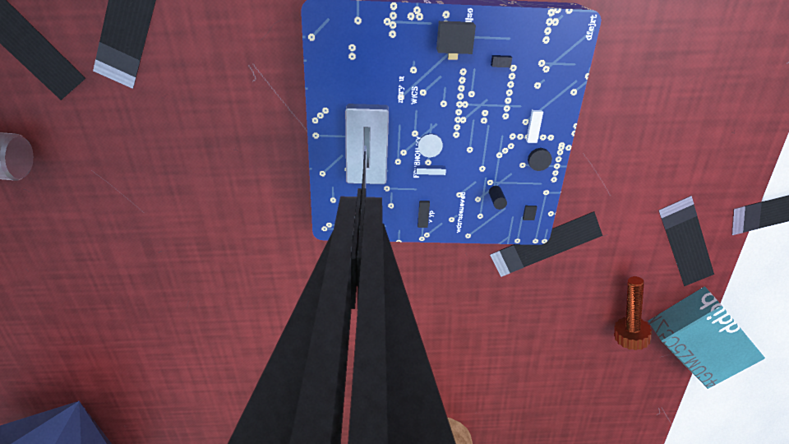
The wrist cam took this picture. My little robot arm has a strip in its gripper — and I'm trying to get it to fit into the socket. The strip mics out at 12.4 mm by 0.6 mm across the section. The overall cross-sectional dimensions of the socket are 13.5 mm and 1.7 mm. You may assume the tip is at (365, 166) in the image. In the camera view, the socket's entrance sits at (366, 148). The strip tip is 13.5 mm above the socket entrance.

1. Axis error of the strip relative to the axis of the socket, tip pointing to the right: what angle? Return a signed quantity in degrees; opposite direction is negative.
0
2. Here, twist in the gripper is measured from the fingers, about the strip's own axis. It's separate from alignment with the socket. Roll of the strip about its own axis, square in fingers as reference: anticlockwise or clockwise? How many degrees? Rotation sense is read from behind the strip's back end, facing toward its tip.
0 degrees
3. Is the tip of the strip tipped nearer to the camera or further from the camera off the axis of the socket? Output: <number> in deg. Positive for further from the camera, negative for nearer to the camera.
0
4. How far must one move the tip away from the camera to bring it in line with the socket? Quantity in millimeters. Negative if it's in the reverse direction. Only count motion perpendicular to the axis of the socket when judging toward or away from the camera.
0.2
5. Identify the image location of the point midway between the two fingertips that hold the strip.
(361, 211)
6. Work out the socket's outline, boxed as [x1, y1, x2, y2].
[363, 127, 369, 168]
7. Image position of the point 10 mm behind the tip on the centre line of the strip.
(364, 181)
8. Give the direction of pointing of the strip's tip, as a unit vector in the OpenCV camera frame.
[-0.02, -0.51, 0.86]
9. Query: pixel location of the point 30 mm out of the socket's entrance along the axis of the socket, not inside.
(363, 193)
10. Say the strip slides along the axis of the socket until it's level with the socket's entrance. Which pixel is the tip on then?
(366, 147)
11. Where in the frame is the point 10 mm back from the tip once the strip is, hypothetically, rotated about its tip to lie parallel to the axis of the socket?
(364, 181)
